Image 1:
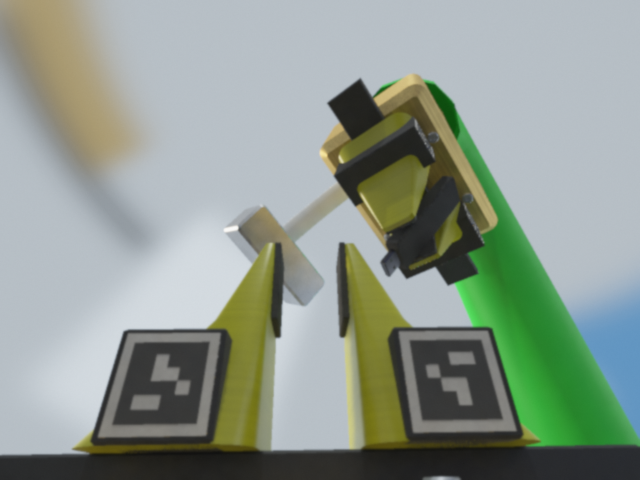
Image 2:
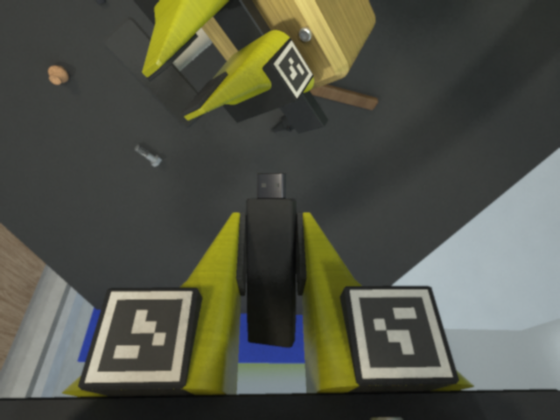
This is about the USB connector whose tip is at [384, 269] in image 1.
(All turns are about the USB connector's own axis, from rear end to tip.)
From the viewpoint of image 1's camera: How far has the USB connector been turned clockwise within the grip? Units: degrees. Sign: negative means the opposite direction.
17
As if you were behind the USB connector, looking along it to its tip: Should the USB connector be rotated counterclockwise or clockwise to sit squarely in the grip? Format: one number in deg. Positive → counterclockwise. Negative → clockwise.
-17
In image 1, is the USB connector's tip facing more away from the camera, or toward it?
toward
